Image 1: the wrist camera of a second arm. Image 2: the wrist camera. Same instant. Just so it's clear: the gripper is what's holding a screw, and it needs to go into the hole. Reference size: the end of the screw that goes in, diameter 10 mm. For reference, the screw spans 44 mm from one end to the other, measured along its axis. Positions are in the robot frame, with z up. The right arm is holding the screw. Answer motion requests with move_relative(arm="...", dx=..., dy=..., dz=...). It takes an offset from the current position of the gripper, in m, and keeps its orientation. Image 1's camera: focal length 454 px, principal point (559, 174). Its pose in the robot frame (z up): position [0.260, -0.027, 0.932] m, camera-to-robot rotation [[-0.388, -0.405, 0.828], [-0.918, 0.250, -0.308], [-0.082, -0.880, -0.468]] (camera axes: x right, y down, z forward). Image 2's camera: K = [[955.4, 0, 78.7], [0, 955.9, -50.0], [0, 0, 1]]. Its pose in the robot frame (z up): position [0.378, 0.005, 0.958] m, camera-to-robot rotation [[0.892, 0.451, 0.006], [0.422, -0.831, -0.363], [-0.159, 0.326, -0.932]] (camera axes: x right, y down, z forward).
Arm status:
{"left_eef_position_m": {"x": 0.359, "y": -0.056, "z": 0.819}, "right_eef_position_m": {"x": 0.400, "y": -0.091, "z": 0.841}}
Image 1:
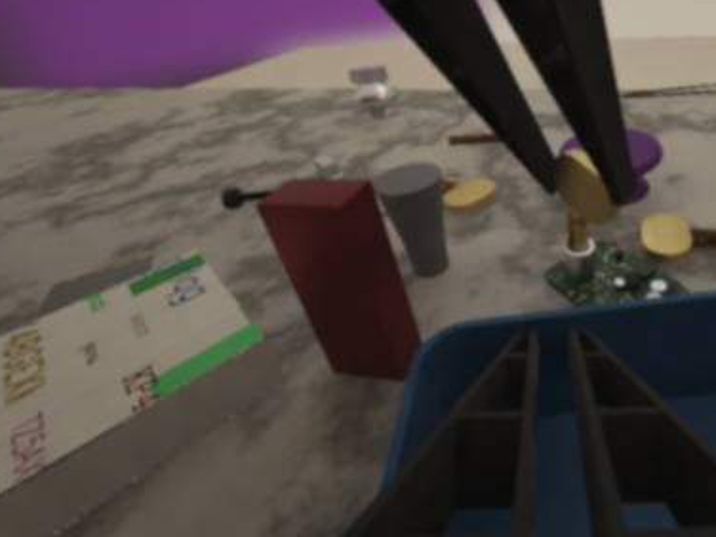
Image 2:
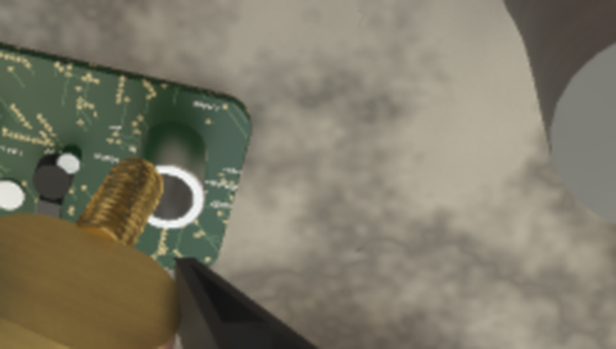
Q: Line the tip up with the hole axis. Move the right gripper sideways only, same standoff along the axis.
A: move_relative(arm="right", dx=0.007, dy=-0.005, dz=0.000)
